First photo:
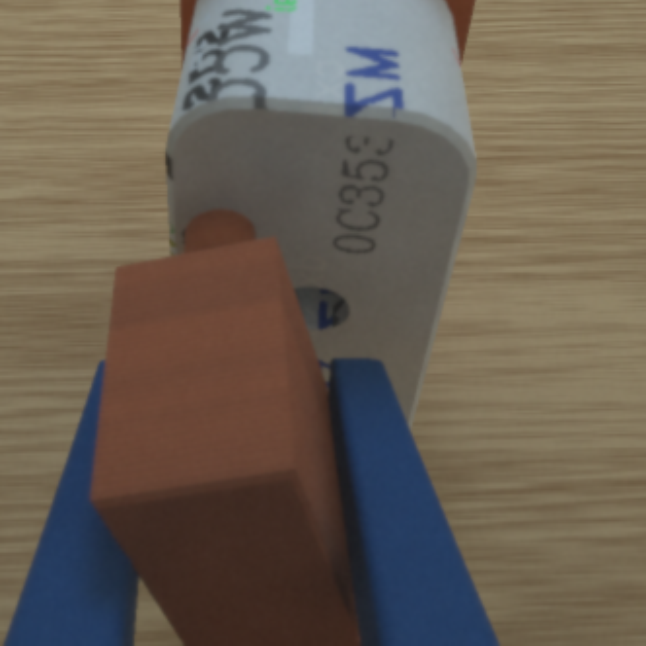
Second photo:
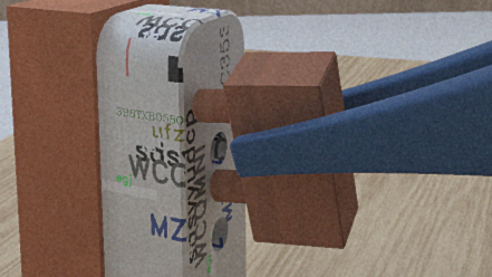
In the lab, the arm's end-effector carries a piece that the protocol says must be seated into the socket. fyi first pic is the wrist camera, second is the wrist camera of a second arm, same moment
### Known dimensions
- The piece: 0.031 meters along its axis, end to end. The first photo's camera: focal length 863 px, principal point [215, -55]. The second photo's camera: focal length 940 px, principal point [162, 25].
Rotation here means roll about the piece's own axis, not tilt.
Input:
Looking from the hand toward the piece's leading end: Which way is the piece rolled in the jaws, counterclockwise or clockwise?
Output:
Counterclockwise
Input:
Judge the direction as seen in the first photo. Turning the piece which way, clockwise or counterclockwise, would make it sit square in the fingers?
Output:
Clockwise
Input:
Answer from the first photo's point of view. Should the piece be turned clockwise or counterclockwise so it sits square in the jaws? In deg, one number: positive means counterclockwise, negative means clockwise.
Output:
-15
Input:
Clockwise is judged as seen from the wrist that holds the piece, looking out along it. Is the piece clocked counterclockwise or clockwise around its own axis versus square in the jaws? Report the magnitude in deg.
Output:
Counterclockwise, 15°
